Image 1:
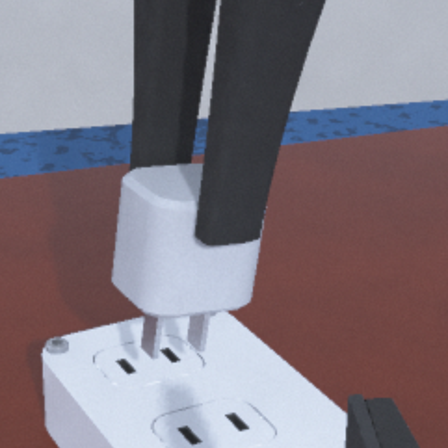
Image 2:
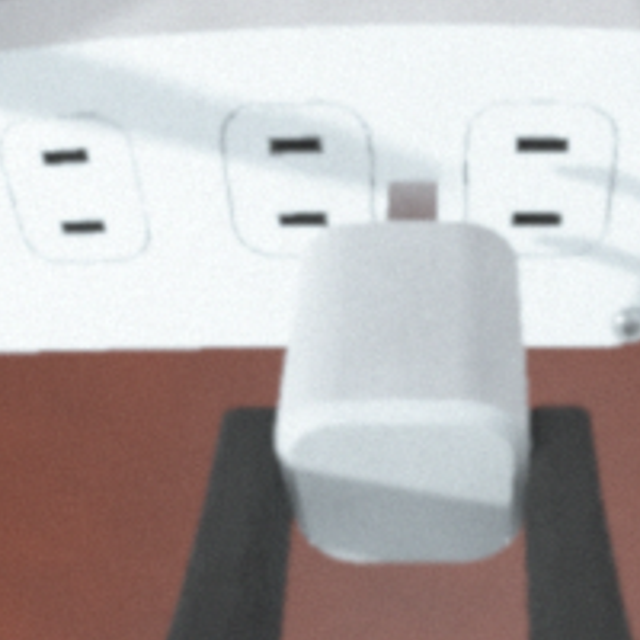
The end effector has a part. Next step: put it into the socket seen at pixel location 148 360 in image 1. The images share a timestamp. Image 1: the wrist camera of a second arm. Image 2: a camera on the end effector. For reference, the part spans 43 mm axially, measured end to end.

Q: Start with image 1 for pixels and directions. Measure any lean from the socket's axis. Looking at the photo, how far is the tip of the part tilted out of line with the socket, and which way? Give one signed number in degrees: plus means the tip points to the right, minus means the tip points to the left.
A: -6°

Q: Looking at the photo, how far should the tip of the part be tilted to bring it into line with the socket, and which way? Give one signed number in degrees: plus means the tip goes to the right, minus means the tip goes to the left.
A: 6°

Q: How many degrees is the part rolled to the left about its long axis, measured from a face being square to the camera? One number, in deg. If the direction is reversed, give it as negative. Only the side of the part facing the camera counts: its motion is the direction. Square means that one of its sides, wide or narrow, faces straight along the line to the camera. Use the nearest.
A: -32

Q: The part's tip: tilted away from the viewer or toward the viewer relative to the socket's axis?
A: toward

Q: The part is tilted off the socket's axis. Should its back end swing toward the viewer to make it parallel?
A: yes

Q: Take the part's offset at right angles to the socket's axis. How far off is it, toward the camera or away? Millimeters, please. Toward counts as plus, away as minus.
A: +16.3 mm

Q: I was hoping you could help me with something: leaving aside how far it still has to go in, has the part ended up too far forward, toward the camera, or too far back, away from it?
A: forward

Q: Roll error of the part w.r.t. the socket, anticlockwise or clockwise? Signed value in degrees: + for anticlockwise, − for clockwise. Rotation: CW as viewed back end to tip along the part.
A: 1
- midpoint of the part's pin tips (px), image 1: (172, 350)
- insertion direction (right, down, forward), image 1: [0.04, 0.87, 0.49]
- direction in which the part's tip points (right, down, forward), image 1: [-0.07, 0.89, 0.45]
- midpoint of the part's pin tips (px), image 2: (415, 220)
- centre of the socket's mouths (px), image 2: (539, 183)
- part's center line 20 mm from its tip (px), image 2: (411, 333)
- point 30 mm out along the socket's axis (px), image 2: (557, 317)
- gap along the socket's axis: 12.7 mm
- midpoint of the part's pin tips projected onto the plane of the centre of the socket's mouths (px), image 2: (417, 169)
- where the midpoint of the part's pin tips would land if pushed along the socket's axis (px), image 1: (172, 395)
